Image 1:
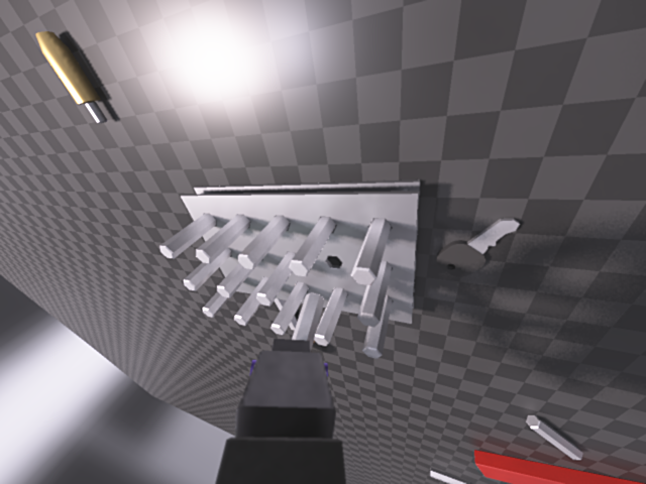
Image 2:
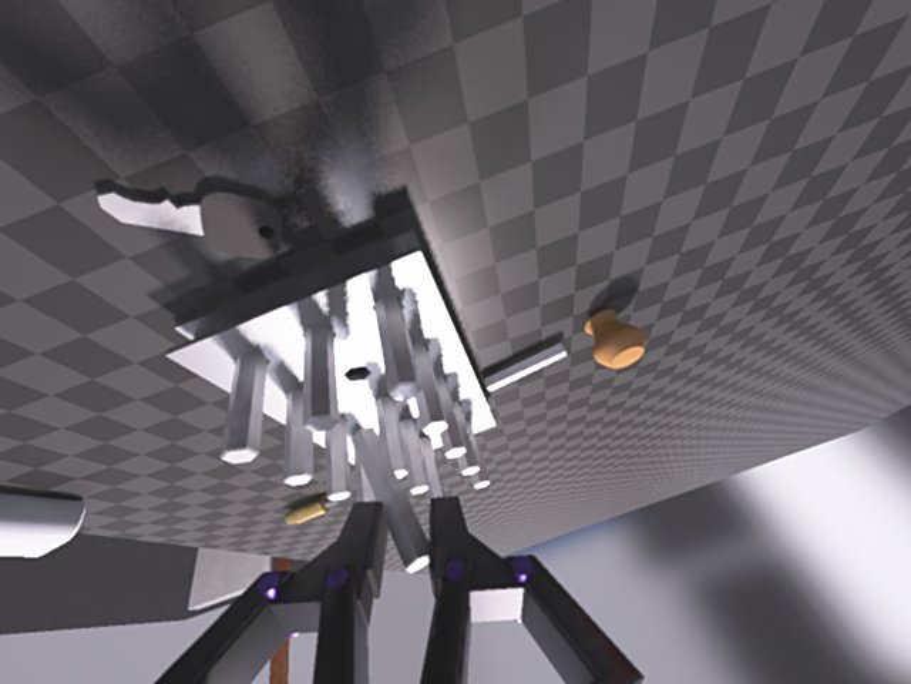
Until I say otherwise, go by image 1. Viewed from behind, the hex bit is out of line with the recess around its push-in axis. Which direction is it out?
Clockwise
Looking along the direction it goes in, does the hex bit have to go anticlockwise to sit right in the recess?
Yes
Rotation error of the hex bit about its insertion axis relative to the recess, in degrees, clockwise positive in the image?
+13
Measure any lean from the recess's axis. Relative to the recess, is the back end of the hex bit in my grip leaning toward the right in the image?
Yes
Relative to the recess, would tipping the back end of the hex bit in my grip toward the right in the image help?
No
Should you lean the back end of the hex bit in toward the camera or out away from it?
toward
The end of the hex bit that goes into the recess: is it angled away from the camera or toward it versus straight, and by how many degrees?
Toward the camera, 14°
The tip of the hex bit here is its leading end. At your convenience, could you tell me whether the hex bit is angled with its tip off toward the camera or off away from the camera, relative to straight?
Toward
